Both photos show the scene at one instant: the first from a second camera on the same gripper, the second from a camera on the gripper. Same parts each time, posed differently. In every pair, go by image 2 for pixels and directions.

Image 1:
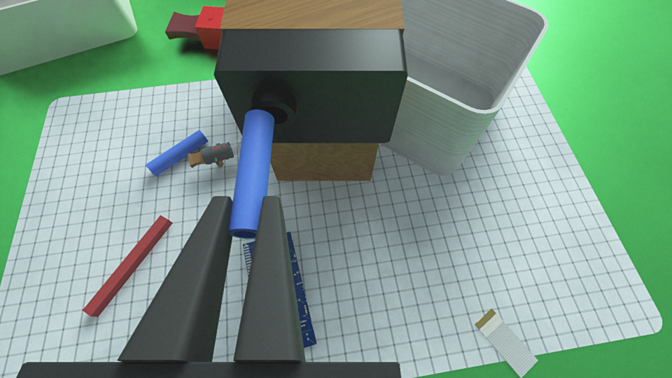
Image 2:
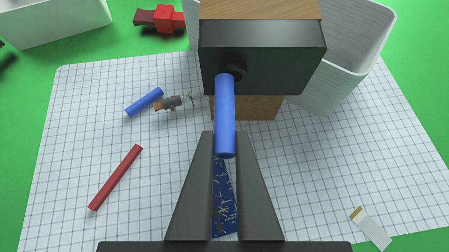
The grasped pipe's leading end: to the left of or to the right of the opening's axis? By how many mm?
Left, 5 mm

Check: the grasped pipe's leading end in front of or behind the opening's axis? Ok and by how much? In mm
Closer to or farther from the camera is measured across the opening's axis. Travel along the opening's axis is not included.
In front, 1 mm

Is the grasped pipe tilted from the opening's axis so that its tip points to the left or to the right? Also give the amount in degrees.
0 degrees

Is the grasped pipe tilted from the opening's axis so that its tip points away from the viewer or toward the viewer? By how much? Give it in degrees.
0 degrees

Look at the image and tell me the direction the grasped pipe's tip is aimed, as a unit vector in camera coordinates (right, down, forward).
[0.00, -0.91, 0.42]

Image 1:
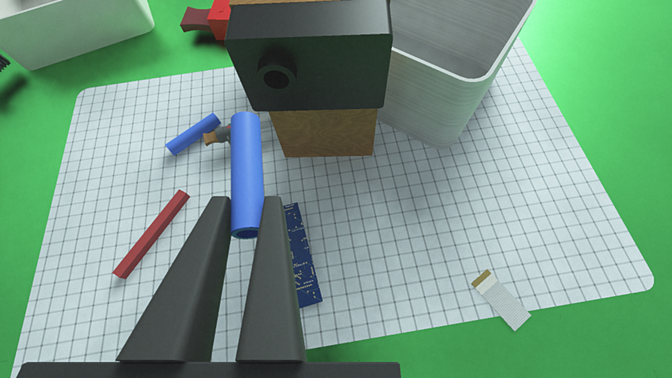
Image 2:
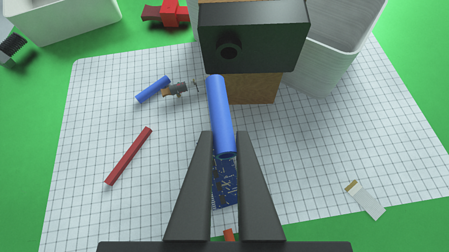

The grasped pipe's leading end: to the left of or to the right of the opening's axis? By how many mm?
Left, 9 mm

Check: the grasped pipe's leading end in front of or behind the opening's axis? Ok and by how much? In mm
In front, 8 mm

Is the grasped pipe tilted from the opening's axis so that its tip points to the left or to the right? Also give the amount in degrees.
Left, 8 degrees

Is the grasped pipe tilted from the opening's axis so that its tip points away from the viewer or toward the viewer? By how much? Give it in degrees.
Away, 2 degrees

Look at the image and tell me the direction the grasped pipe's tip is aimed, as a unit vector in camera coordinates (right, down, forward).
[-0.14, -0.89, 0.44]

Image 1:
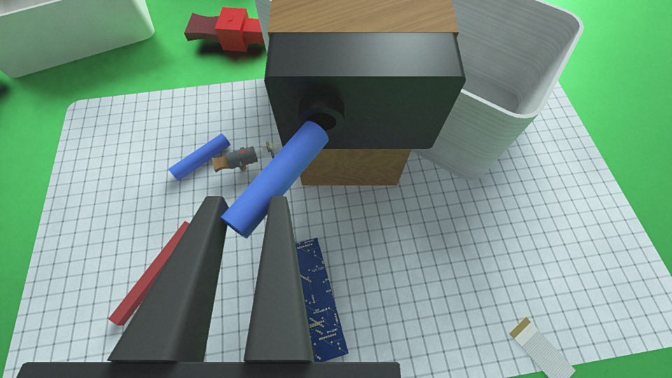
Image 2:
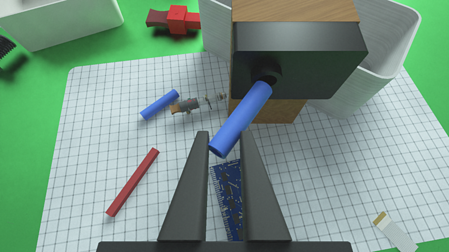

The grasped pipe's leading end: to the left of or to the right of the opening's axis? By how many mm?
Left, 2 mm

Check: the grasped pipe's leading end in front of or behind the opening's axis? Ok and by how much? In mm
Behind, 1 mm

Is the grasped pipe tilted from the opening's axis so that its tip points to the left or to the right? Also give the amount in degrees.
Right, 34 degrees

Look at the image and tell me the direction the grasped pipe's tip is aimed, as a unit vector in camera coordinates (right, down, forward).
[0.57, -0.75, 0.34]
